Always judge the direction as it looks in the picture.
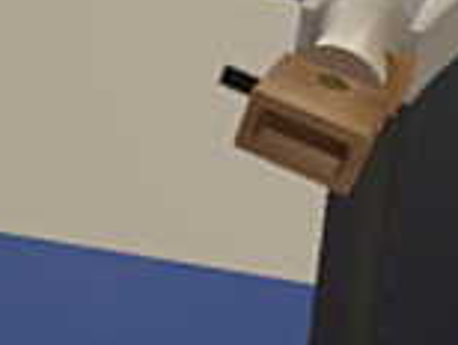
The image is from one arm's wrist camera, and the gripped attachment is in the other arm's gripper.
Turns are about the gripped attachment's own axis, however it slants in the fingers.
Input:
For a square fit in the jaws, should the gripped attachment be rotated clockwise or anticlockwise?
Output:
anticlockwise
